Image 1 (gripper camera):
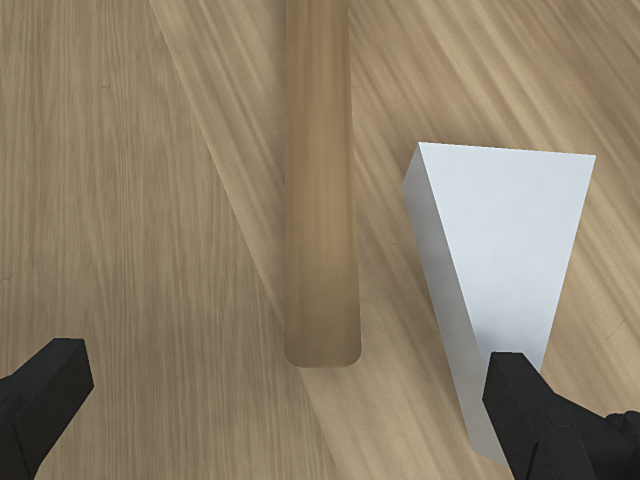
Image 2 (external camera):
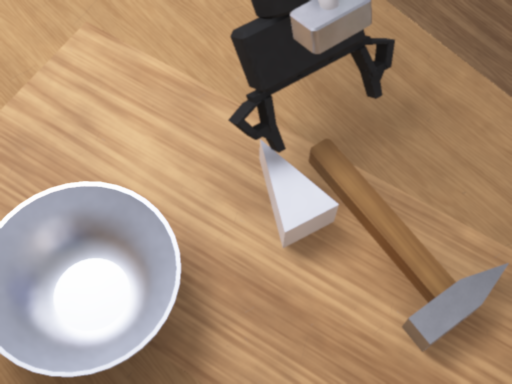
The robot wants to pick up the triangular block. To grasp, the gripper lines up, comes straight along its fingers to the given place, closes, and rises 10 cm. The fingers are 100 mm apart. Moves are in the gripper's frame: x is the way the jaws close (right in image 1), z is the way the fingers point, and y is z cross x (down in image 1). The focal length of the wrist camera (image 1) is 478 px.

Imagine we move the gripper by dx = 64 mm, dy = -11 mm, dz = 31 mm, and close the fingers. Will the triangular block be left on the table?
No

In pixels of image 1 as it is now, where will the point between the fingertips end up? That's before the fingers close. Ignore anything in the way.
(509, 280)
